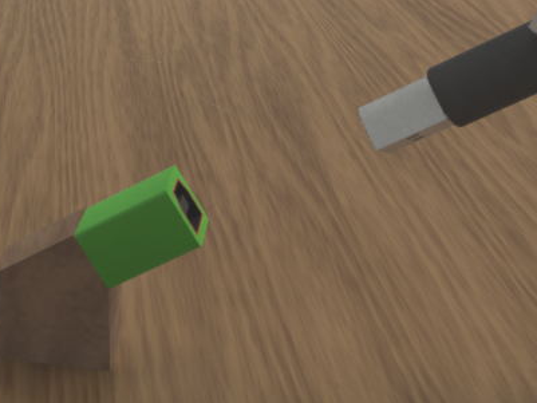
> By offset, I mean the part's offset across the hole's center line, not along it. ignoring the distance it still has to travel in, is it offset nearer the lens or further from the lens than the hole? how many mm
nearer the lens, 2.3 mm
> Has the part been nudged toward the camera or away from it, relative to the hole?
Toward it
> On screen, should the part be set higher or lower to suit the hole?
higher
